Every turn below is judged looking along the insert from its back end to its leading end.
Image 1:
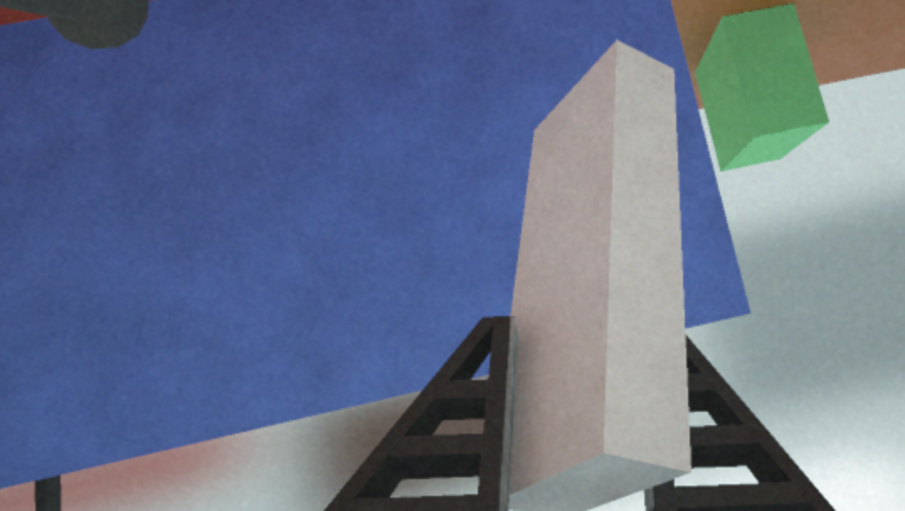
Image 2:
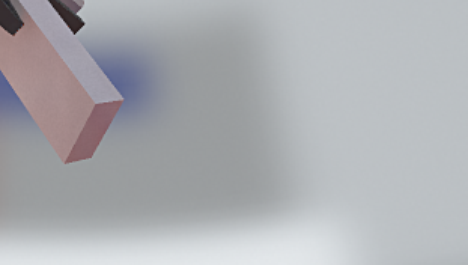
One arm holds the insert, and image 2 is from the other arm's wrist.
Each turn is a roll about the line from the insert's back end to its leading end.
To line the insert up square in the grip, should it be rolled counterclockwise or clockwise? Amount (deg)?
32° counterclockwise
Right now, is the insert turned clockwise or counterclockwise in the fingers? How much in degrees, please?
32° clockwise
